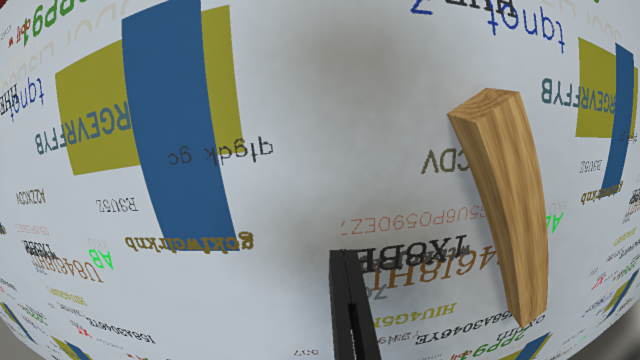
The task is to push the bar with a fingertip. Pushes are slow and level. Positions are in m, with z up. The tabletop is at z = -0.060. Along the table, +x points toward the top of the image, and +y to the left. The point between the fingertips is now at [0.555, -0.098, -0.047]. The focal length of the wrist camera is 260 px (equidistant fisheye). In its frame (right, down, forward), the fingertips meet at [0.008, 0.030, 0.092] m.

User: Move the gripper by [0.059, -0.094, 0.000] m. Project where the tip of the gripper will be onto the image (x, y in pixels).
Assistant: [563, 120]

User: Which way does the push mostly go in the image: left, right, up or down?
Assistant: right

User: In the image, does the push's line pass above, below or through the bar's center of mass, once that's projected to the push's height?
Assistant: Above it

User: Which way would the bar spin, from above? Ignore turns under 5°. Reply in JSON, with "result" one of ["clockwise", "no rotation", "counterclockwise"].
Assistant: {"result": "clockwise"}
